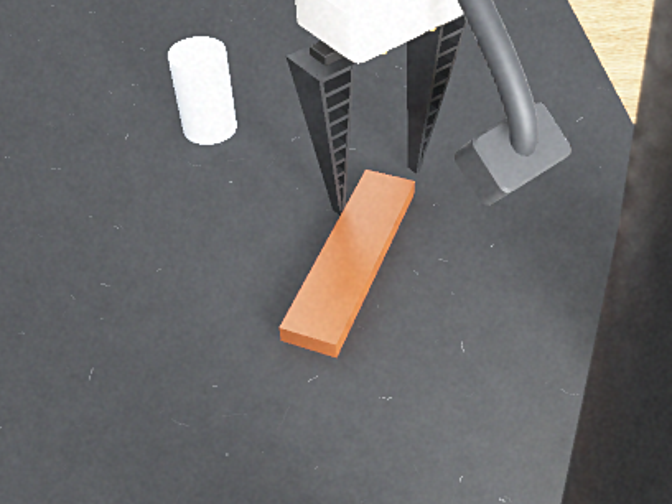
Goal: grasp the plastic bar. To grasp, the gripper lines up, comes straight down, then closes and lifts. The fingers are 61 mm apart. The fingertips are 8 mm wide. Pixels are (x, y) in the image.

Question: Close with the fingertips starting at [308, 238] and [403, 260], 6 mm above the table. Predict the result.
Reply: It's held firmly, and lifts cleanly.
